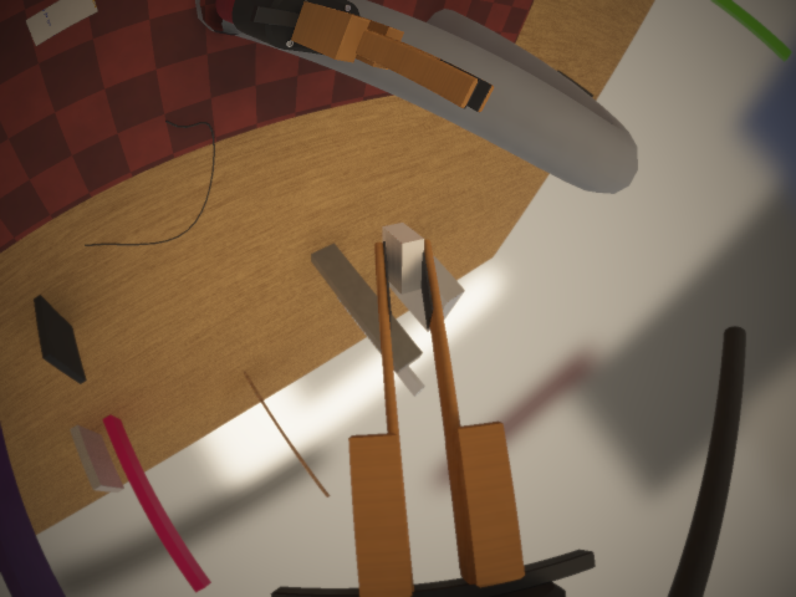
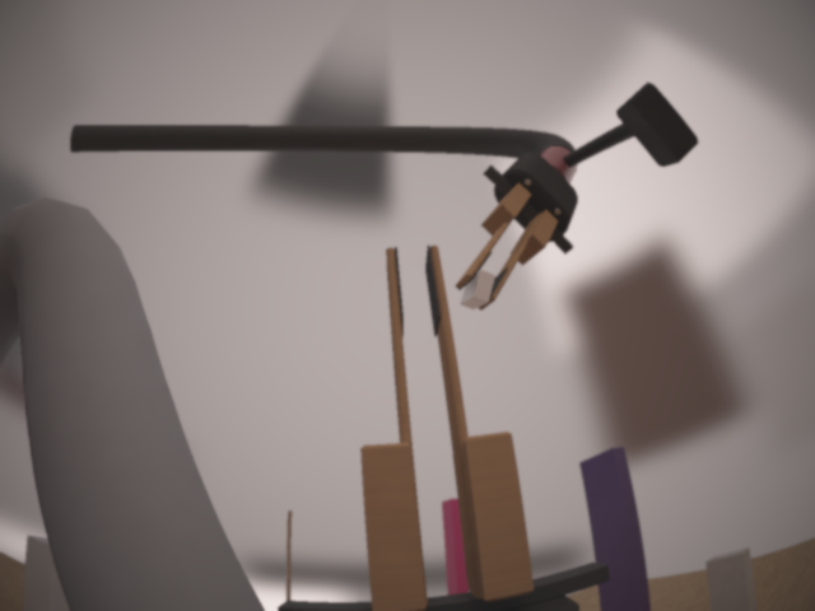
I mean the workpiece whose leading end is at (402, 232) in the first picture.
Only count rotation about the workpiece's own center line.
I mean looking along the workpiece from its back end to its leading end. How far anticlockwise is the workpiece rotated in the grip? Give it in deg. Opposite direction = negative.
-23
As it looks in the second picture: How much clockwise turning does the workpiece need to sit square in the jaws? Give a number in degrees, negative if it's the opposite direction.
+23
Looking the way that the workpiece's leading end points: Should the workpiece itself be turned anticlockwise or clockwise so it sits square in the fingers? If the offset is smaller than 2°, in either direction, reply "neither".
anticlockwise
